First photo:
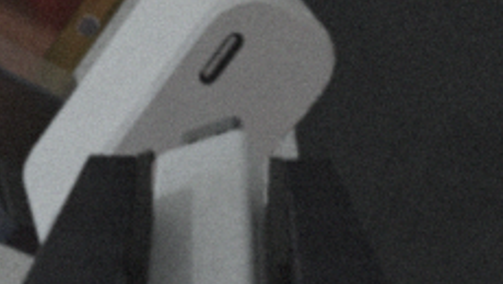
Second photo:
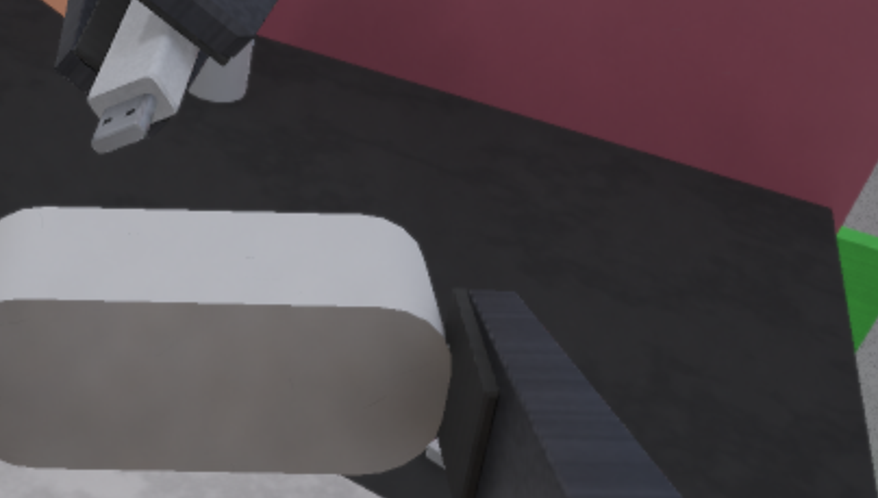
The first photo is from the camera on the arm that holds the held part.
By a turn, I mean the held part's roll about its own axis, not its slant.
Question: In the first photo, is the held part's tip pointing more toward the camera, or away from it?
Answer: Away

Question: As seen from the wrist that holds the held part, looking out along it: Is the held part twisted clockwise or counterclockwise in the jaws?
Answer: Counterclockwise

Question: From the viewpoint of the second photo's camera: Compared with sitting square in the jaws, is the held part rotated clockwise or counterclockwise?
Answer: Clockwise
